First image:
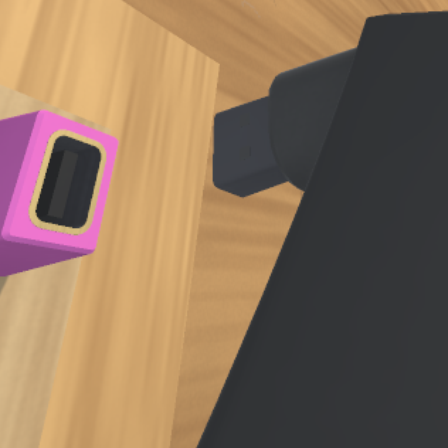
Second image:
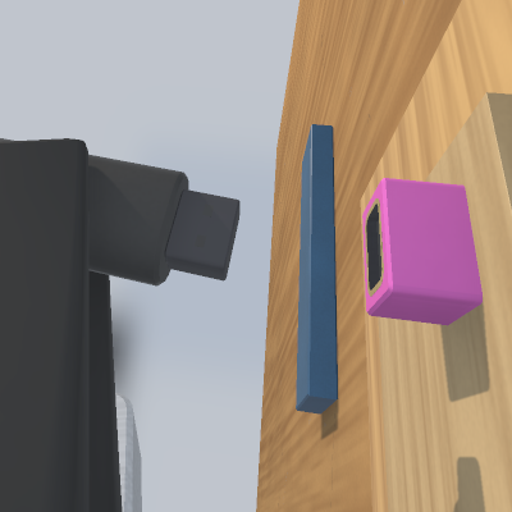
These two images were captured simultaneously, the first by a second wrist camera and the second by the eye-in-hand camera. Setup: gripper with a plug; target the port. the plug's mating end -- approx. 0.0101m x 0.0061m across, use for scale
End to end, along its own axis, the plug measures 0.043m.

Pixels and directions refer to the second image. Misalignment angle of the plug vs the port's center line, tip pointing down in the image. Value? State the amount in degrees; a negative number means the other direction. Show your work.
Tip at [233, 240]
10 mm back along its center line: [161, 225]
If it were straight, that would be at [159, 232]
The difference has a component of 6.7 px up in the image
At about 7.4 px/mm, that's 6.7 / 7.4 = 0.9 mm
Its rear end leans asin(0.9 / 10) = 5° that way, so its tip points down in the image
Answer: 5
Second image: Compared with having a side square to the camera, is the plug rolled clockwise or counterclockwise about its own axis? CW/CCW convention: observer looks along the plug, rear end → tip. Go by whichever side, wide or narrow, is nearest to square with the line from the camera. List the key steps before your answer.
Across its tip, its midline runs from [225, 276] to [240, 207]
Square to the camera, that would run from [225, 278] to [240, 203]
So it's rolled about 21° counterclockwise
Answer: counterclockwise
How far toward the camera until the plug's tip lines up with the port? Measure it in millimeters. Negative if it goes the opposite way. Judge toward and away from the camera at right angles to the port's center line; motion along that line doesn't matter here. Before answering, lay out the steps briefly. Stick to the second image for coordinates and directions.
The second image: tip at [233, 240], port at [373, 246]
The first image: tip at [228, 155], port at [70, 181]
Let g be the gap along the axis, d the offset away from the second image's camera, and s the offset downward in the second image
s ≈ 1.2 mm
In the second image it looks 17.7 mm out along the axis: 0.97 g + 0.24 d = 17.7
In the first image it looks 1.6 mm across the axis (down is positive): -0.78 d + 0.62 s = 1.6
Solving: g = 18.5 mm, d = -1.1 mm
Answer: -1.1
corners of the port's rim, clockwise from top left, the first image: [56, 132], [103, 149], [84, 230], [32, 219]
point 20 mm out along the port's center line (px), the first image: [239, 139]
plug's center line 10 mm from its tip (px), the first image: [310, 127]
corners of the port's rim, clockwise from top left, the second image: [378, 200], [382, 277], [369, 293], [366, 220]
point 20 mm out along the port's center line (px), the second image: [223, 230]
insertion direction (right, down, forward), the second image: [0.99, 0.09, -0.12]
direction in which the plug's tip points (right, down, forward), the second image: [0.97, 0.17, -0.18]
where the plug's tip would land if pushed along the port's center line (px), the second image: [375, 256]
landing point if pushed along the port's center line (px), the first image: [71, 195]
